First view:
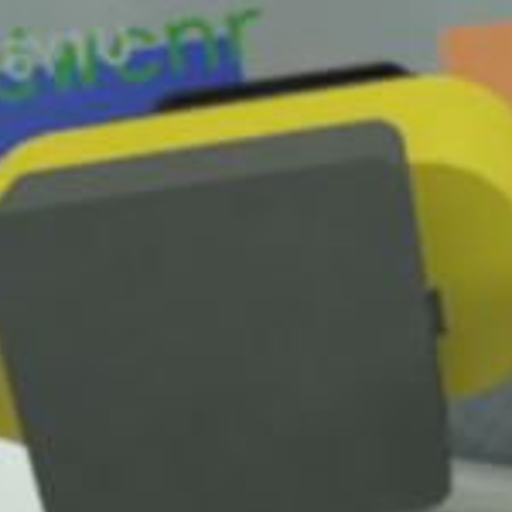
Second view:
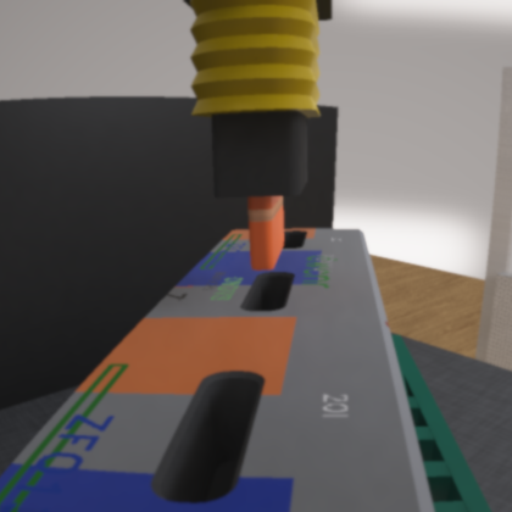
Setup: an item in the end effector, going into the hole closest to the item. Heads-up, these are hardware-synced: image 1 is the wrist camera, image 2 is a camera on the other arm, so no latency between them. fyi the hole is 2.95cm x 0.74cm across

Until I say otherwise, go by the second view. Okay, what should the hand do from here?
It's lined up and straight, so slide it straight in.
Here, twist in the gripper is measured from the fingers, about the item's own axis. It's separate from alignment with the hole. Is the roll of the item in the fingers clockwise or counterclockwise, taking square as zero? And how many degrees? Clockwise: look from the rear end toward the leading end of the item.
counterclockwise, 8 deg
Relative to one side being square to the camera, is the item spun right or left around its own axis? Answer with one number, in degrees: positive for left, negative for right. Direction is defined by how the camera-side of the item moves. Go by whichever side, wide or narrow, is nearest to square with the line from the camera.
7
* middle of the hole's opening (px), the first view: (283, 114)
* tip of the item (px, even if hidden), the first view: (276, 132)
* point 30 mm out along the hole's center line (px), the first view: (262, 196)
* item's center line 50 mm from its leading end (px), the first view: (231, 303)
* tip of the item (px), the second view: (268, 256)
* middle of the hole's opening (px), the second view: (270, 289)
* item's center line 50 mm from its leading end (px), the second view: (263, 17)
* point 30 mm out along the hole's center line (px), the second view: (265, 147)
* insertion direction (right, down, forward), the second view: [0.01, 0.94, 0.35]
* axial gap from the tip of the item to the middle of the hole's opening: 7.2 mm
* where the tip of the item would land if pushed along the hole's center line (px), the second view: (270, 288)
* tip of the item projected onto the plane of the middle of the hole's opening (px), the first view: (280, 115)
